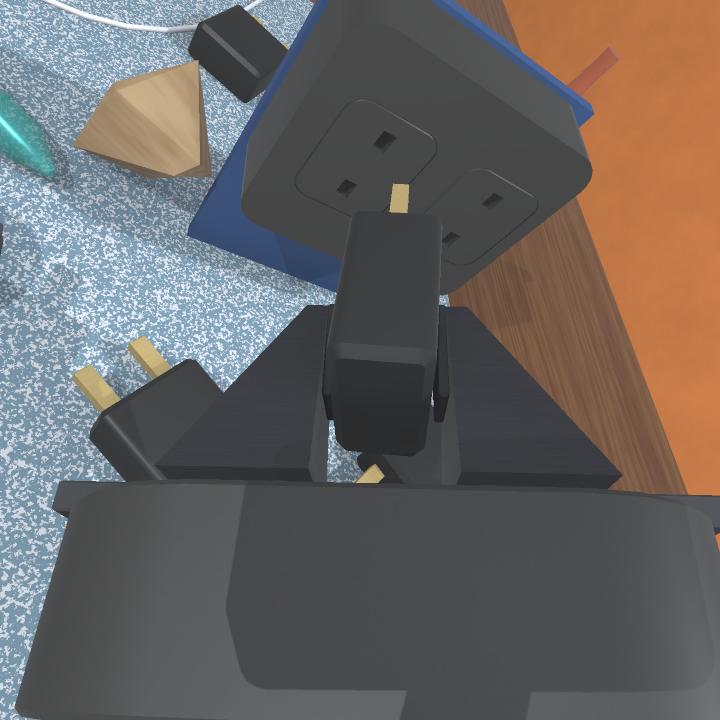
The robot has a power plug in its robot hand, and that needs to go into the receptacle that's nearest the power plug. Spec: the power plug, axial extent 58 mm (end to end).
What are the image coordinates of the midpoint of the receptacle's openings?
[364, 166]
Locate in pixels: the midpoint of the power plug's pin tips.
[399, 227]
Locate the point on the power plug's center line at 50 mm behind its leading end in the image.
[382, 380]
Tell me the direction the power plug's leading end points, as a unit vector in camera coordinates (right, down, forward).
[0.11, -0.80, 0.59]
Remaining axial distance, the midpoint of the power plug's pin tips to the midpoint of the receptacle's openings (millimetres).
39.5 mm
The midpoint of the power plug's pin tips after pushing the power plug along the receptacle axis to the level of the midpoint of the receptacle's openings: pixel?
[391, 131]
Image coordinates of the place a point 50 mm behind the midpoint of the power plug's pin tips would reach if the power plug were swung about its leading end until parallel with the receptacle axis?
[412, 392]
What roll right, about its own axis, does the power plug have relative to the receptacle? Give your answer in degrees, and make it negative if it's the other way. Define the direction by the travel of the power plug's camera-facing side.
-35
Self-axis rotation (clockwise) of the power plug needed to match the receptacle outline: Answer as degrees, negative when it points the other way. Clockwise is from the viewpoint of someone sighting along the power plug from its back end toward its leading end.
35
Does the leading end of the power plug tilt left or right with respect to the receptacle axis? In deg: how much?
right, 7°
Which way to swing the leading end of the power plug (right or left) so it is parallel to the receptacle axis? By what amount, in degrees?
left, 7°
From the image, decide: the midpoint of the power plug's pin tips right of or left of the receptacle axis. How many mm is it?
right, 9.3 mm
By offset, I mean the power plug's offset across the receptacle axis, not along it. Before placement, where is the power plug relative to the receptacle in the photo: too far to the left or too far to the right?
It's too far to the right.
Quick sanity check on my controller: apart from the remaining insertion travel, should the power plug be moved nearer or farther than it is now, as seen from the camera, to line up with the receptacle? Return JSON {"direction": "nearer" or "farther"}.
{"direction": "farther"}
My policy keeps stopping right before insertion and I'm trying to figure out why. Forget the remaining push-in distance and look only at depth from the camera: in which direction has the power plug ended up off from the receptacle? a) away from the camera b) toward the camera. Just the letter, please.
b
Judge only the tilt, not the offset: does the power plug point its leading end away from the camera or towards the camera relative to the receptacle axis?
away
